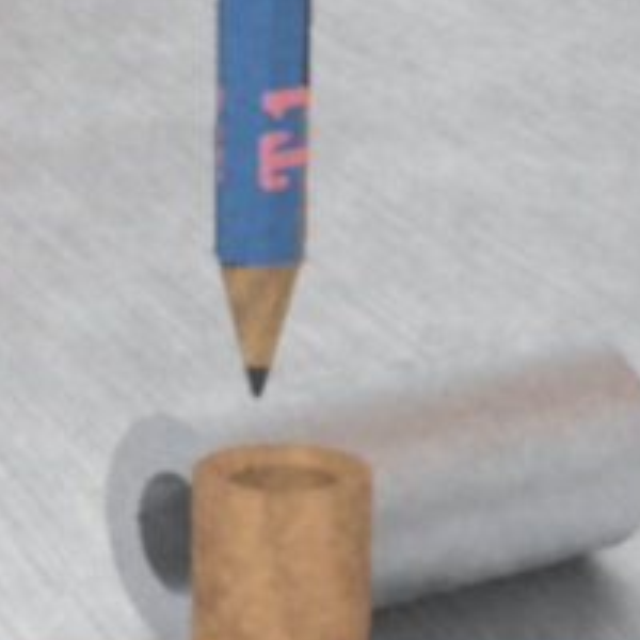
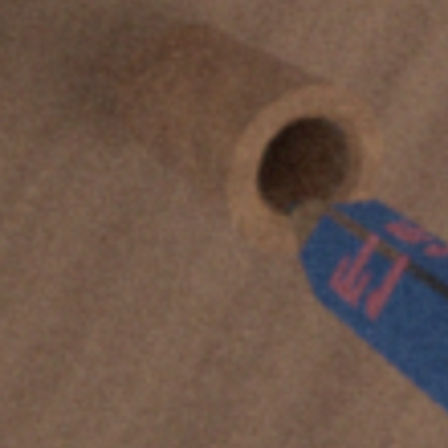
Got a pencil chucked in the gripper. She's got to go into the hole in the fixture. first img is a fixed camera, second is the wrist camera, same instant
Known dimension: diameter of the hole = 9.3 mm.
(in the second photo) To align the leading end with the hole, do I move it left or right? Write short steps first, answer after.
Leading end at (291, 207), hole at (308, 167)
Gap along the axis ≈ 5.6 mm
Pushed straight in, it lands at (270, 191)
Its miss has a component of 38.4 px left
Scale that way ≈ 10.68 px/mm
Offset = 38.4 / 10.68 = 3.6 mm
Final answer: right
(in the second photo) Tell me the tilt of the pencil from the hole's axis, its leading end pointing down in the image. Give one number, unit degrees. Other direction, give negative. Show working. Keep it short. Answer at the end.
Leading end at (291, 207)
20 mm back along its center line: (387, 277)
If it were straight, that would be at (387, 277)
The difference has a component of 0.0 px down in the image
At about 13.68 px/mm, that's 0.0 / 13.68 = 0.0 mm
Its back end leans asin(0.0 / 20) = 0° that way
Final answer: 0
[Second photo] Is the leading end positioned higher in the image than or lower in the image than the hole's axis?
lower
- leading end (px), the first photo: (256, 396)
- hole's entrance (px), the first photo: (282, 470)
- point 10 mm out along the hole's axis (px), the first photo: (285, 357)
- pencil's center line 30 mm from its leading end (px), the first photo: (263, 47)
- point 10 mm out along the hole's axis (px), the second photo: (350, 195)
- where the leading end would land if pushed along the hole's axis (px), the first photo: (255, 458)
